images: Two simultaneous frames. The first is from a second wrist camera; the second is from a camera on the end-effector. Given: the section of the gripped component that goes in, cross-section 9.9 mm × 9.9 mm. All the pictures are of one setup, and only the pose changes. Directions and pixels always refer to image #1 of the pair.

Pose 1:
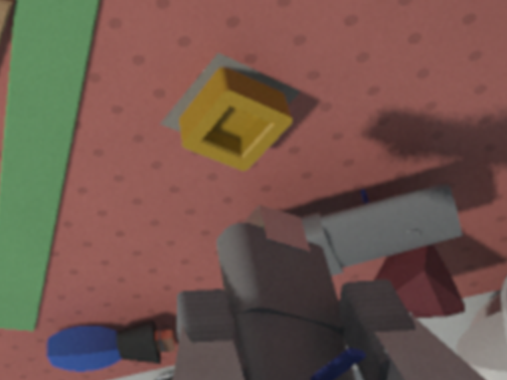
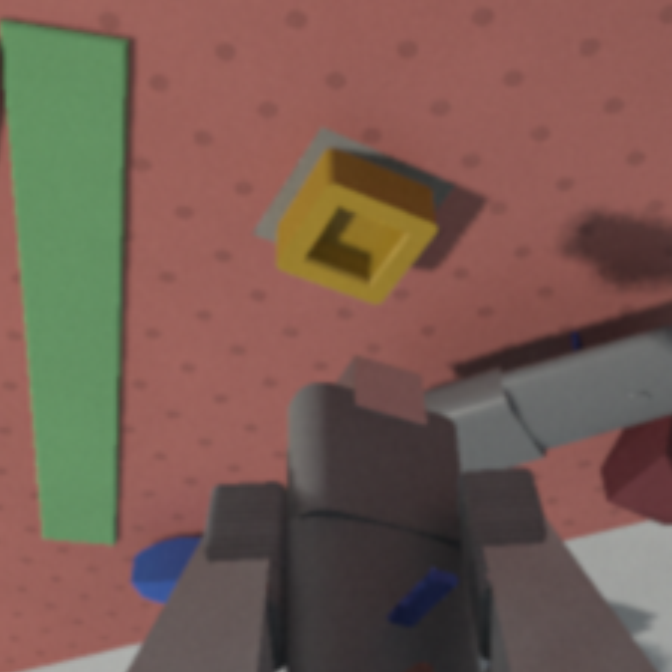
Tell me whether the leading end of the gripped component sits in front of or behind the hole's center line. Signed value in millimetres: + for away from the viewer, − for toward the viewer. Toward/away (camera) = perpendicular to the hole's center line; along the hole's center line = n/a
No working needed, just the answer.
-1.2
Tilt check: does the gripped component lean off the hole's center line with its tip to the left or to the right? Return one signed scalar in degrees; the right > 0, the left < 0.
0
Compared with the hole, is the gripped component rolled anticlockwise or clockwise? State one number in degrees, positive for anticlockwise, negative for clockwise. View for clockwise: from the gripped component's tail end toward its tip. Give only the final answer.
3
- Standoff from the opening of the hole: 29.6 mm

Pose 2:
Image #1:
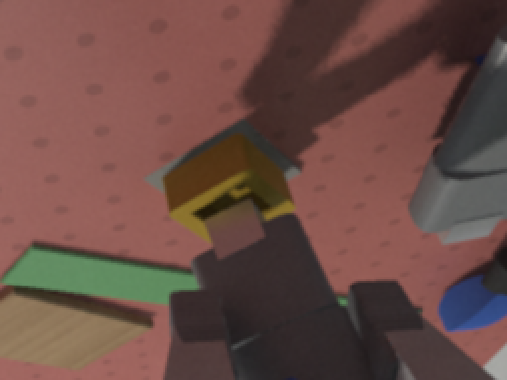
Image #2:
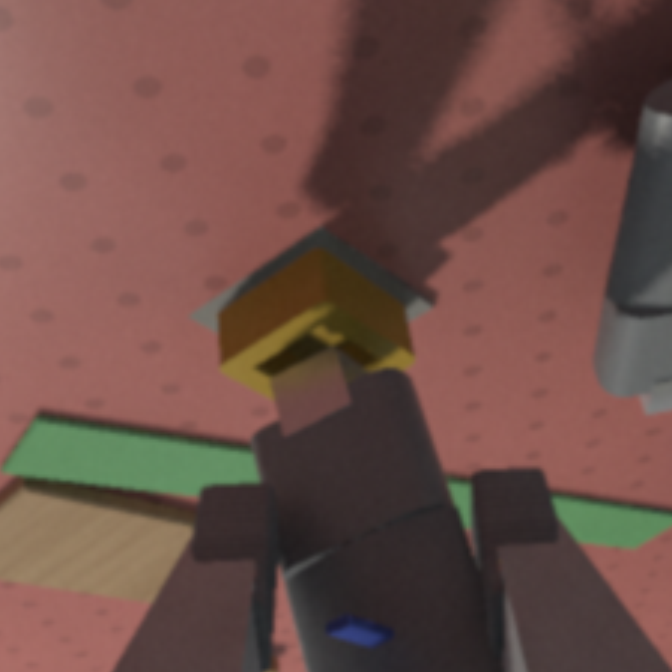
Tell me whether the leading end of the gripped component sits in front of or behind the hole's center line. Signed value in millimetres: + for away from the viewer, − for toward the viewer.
0.5
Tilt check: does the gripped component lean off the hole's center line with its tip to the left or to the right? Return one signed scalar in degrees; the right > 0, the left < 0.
-6
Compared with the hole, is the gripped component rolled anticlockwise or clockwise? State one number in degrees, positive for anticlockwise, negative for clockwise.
-10
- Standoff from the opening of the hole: 1.2 mm

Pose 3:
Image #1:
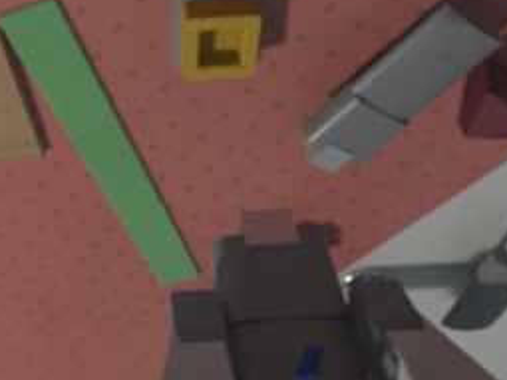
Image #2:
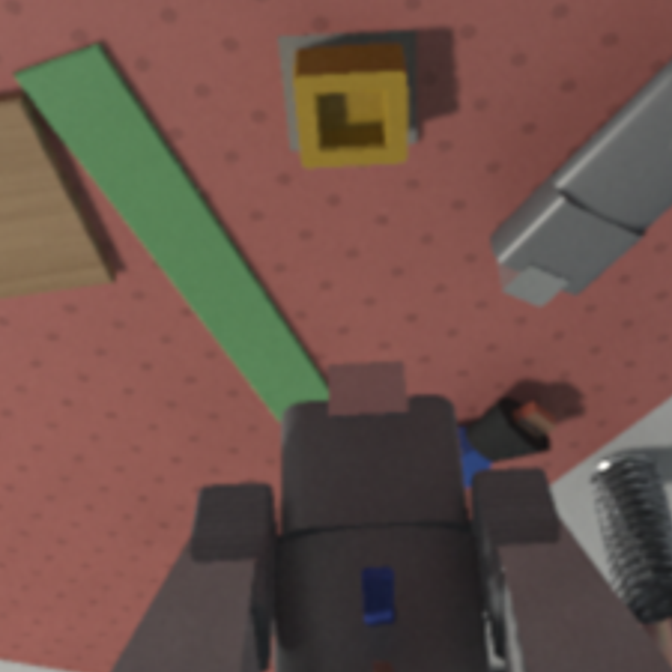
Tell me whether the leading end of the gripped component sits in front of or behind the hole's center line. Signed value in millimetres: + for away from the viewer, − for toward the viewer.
0.0
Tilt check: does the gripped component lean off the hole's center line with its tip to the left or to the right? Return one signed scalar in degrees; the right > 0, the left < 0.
0
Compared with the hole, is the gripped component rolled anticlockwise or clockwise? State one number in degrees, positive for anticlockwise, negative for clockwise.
0
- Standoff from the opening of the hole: 60.6 mm
